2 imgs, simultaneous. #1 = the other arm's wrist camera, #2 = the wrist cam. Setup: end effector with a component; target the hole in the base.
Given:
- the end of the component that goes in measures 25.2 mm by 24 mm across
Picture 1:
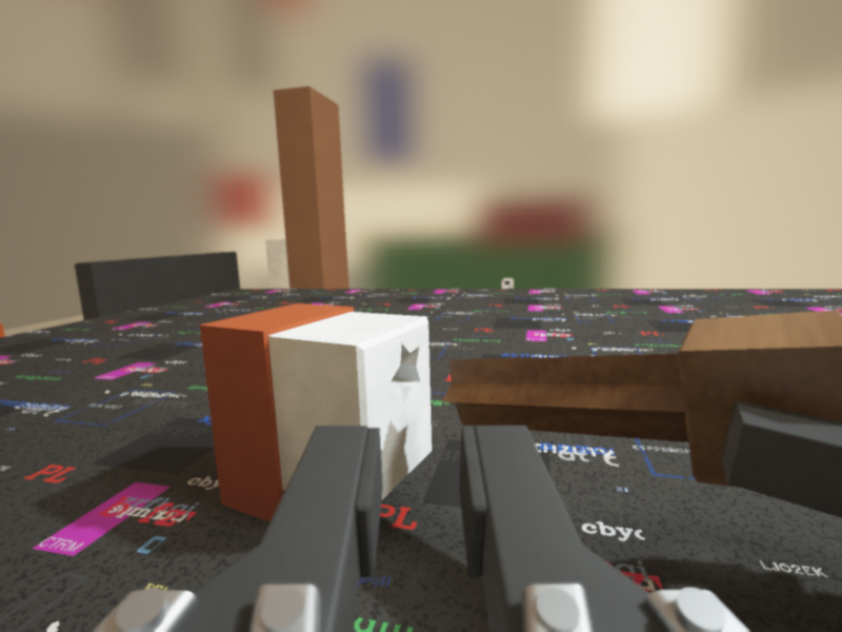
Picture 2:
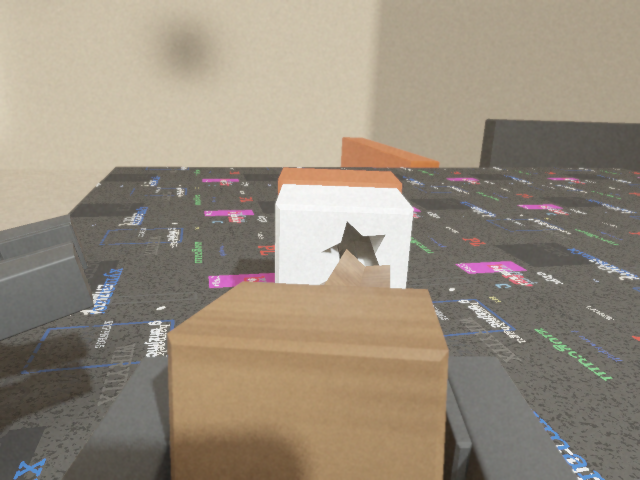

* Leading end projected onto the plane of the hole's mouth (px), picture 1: (407, 381)

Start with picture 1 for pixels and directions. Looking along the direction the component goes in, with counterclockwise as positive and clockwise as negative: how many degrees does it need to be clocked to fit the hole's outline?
-2°
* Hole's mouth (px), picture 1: (407, 371)
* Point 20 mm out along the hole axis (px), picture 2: (360, 272)
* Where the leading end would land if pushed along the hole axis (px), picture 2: (353, 263)
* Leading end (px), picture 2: (357, 286)
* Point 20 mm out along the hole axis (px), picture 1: (454, 377)
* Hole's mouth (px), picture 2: (355, 253)
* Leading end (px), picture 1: (461, 388)
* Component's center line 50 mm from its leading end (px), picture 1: (599, 391)

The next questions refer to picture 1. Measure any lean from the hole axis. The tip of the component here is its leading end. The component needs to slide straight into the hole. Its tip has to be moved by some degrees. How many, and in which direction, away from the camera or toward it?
12 degrees, toward the camera.

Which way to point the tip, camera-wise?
Toward the camera.
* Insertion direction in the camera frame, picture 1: [-0.89, -0.06, 0.45]
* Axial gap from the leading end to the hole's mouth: 0.023 m
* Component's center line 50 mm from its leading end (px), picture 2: (344, 331)
